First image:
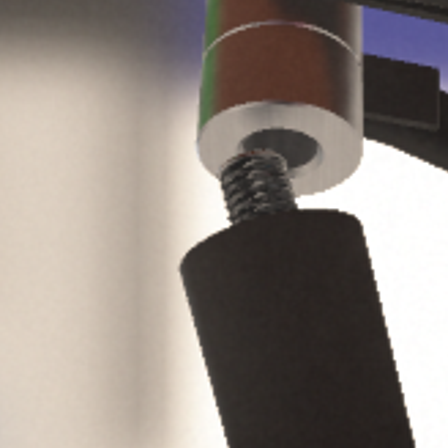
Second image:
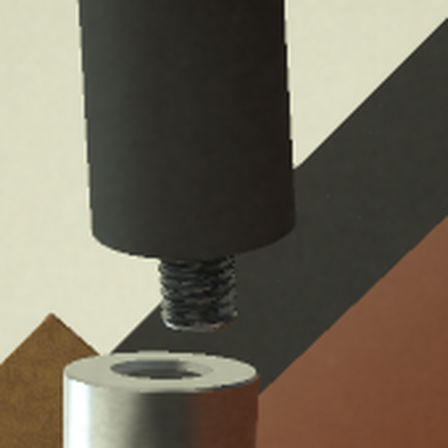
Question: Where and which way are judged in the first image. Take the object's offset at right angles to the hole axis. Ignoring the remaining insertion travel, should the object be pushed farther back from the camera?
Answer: Yes.
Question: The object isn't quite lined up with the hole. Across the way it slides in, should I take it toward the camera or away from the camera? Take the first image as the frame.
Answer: away
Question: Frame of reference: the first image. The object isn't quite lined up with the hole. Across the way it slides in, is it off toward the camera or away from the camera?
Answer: toward
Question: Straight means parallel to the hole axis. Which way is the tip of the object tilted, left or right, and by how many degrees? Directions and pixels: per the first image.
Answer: Left, 15 degrees
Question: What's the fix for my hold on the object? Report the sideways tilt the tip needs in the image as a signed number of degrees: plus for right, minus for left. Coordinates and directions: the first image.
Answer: 15°
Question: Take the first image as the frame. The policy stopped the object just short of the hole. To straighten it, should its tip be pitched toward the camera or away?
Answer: Its tip should be pitched away from the camera.
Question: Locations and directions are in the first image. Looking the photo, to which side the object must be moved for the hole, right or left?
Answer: Right
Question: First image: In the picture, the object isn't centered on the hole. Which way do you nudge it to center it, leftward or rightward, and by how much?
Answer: Rightward, 4 mm
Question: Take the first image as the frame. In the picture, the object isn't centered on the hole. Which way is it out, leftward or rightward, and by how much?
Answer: Leftward, 4 mm
